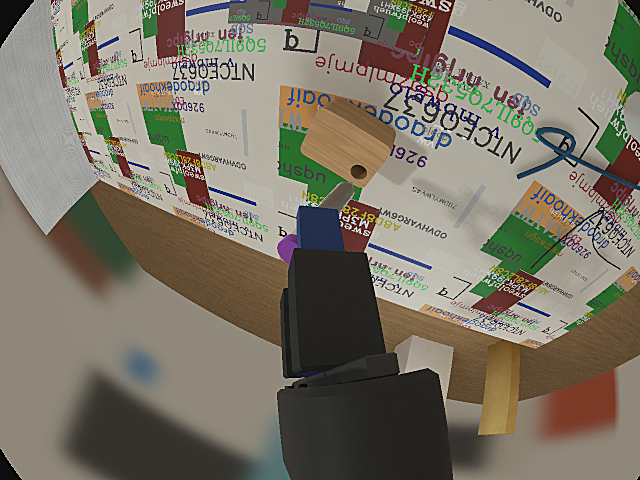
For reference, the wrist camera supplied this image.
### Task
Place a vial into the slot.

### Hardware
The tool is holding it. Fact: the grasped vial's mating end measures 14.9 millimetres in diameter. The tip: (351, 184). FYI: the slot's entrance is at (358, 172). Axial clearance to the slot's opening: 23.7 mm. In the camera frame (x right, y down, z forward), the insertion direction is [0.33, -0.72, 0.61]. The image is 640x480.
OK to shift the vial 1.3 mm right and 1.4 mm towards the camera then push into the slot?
No. That move goes the wrong way. Tilt the vial's rear end 7 degrees right and 7 degrees away from the camera, pivoting on its tip. Shift the vial 1.3 mm right and 1.4 mm away from the camera. Then push it straight in.

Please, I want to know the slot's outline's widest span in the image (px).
17 px

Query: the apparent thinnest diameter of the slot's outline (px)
14 px

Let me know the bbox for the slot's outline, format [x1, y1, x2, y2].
[350, 164, 367, 179]

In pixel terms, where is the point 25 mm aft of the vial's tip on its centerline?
(340, 196)

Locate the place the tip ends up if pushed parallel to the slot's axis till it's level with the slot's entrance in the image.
(357, 170)

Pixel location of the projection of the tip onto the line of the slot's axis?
(351, 186)

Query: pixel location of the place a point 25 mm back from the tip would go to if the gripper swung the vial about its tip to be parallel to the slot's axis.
(342, 201)
